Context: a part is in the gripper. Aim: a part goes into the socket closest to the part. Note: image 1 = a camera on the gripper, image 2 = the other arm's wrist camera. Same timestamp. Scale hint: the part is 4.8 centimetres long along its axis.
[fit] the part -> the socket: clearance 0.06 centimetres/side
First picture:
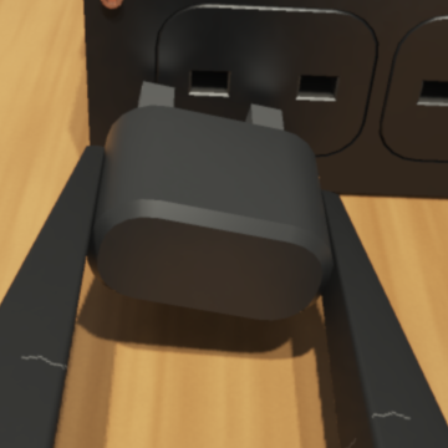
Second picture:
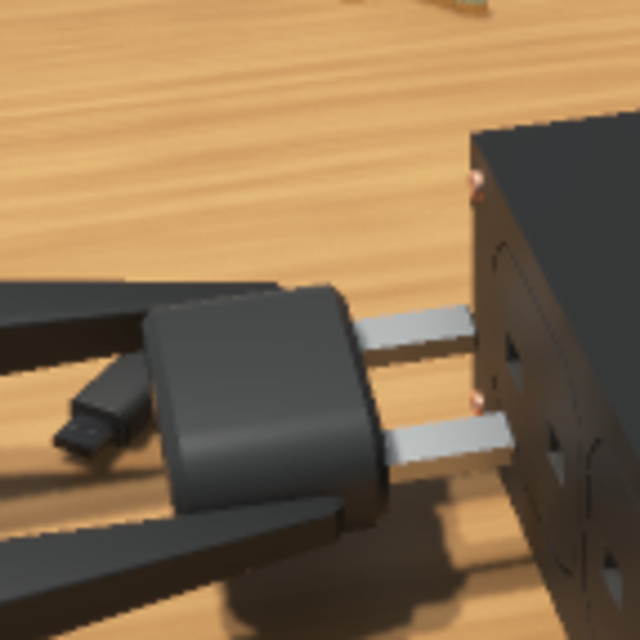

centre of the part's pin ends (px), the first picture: (210, 102)
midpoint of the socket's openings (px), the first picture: (263, 85)
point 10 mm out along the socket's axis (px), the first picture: (266, 113)
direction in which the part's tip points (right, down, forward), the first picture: [0.00, -0.59, 0.81]
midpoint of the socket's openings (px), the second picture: (533, 406)
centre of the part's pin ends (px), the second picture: (491, 381)
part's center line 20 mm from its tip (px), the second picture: (354, 402)
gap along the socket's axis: 3.3 mm
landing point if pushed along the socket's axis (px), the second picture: (514, 378)
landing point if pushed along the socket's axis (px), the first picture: (210, 93)
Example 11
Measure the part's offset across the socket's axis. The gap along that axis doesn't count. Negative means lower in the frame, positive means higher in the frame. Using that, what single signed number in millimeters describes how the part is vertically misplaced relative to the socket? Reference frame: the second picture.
+4.3 mm
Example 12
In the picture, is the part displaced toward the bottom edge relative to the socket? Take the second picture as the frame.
No
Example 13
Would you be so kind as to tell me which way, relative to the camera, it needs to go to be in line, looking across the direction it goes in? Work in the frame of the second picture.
Toward the camera
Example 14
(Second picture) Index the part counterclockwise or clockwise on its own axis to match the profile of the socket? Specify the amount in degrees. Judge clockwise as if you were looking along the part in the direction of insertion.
11 degrees counterclockwise
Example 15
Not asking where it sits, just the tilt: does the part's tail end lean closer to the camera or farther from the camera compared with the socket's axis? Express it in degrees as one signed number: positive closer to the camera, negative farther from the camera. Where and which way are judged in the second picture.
0
